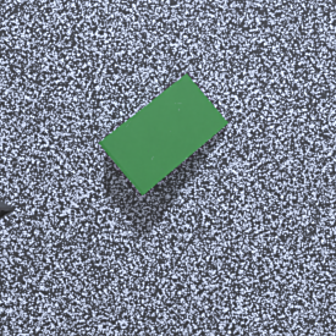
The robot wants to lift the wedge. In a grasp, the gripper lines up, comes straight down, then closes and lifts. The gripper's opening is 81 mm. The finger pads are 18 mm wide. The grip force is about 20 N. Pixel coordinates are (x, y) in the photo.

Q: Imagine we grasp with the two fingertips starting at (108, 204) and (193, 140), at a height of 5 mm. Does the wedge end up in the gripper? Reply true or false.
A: false
